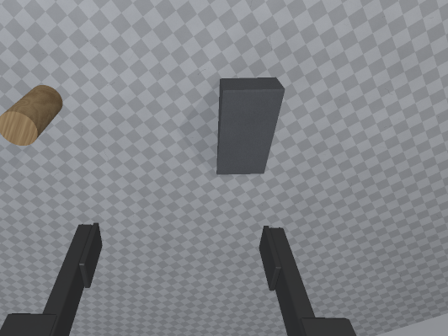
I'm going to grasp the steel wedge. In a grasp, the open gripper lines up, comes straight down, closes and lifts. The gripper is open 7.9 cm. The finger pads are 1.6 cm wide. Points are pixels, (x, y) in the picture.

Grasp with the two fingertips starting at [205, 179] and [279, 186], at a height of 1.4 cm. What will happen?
The fingers miss it, and close on air.
